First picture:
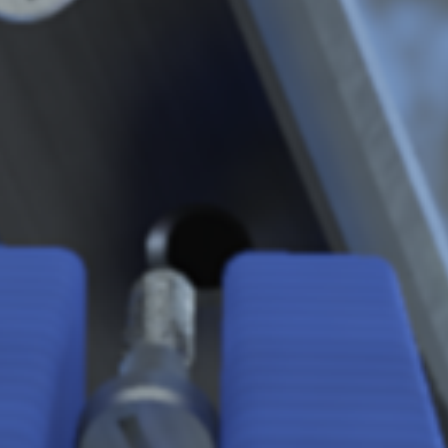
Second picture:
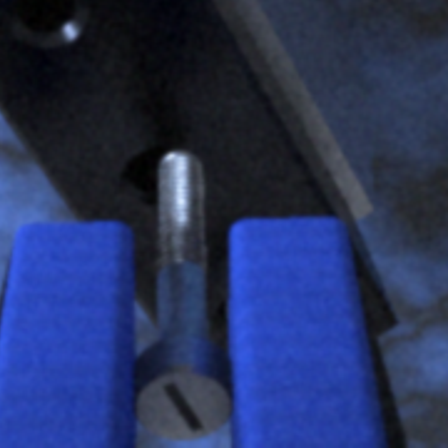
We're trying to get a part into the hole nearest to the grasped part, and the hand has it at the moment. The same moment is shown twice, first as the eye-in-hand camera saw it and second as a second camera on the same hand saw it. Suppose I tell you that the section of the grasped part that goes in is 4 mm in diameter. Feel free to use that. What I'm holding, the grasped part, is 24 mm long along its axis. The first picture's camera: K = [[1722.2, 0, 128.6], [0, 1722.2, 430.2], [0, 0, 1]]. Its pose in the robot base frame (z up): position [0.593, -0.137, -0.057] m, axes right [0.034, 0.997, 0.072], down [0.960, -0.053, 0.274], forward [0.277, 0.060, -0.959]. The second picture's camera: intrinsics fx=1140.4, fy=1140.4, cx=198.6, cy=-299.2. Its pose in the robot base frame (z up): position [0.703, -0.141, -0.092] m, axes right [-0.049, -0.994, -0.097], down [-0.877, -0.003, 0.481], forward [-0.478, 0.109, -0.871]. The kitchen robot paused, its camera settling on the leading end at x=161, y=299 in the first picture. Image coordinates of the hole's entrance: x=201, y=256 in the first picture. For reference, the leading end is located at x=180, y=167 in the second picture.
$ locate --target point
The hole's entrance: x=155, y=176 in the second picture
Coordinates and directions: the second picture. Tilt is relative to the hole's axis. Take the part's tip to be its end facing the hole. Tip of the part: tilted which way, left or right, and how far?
10.2° to the right
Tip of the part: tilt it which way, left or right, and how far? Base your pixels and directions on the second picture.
10.2° to the left
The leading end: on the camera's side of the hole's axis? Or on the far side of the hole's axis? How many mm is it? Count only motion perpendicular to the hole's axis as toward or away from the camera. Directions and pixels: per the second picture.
Camera's side, 2 mm
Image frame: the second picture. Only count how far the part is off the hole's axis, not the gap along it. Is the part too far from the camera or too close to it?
Too close to the camera, by 2 mm.
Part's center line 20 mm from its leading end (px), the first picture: x=149, y=430
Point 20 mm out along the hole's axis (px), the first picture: x=128, y=370
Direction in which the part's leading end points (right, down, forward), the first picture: [0.05, -0.41, 0.91]
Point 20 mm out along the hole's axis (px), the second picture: x=199, y=364
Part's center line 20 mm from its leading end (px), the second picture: x=182, y=362
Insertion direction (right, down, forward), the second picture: [-0.20, -0.35, 0.91]
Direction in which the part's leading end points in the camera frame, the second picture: [-0.02, -0.35, 0.94]
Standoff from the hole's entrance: 2 mm
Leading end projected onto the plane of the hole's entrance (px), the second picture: x=176, y=152
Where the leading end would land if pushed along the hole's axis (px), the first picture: x=168, y=289
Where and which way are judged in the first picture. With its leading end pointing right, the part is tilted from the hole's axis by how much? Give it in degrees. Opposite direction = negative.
-10.4
